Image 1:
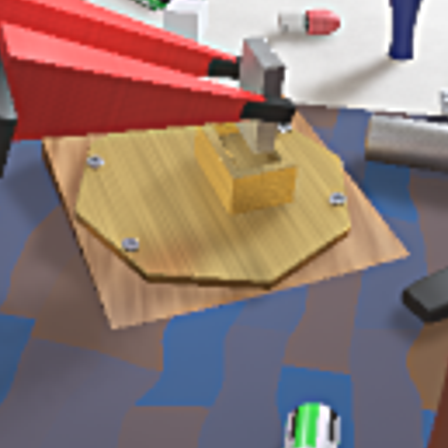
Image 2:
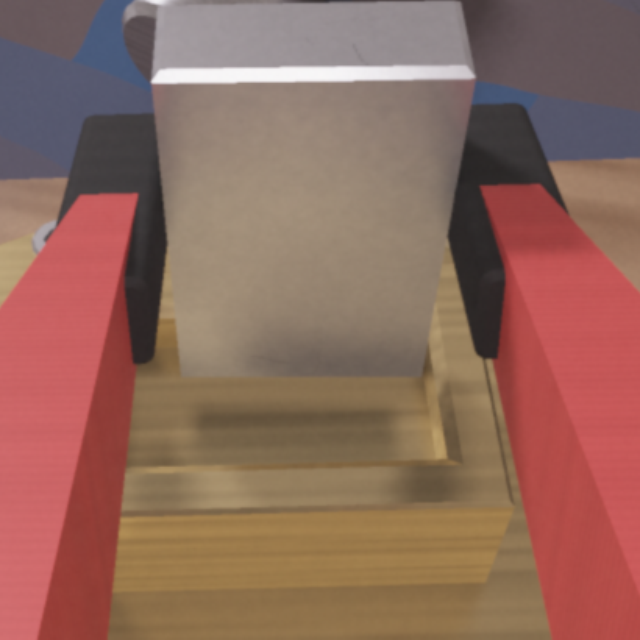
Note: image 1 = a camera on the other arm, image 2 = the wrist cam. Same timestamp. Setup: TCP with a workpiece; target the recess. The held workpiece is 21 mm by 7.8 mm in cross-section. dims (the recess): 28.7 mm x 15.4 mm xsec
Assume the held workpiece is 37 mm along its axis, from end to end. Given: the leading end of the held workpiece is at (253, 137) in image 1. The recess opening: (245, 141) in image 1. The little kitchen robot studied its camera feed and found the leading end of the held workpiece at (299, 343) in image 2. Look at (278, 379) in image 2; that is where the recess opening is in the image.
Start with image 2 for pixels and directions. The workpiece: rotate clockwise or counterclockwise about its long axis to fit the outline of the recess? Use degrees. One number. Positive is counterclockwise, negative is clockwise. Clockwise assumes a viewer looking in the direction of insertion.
2
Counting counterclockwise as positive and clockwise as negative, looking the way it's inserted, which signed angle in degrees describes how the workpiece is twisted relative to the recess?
-2°
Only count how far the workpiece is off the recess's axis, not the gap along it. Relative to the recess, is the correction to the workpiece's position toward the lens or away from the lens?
Toward the lens
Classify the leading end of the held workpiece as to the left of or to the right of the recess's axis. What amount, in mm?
right, 2 mm
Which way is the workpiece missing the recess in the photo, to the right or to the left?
It's missing it to the right.
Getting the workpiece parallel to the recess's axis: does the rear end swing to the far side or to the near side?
near side
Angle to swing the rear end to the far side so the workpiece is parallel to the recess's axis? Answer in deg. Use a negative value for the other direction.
-2
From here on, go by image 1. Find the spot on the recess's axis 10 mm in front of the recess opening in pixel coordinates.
(247, 119)
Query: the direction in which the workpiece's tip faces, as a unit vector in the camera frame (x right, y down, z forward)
[-0.04, 0.88, 0.47]
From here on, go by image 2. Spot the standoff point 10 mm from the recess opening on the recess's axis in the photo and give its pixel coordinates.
(279, 319)
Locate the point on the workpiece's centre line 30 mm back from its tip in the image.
(308, 104)
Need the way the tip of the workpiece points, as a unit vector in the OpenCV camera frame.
[0.04, 0.68, 0.74]
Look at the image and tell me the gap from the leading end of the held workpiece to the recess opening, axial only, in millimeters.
3 mm
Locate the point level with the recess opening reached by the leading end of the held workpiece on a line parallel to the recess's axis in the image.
(298, 359)
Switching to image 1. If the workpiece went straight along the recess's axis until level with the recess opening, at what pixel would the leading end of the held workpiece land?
(252, 143)
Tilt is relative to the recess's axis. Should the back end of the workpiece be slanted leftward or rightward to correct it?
It should be slanted leftward.
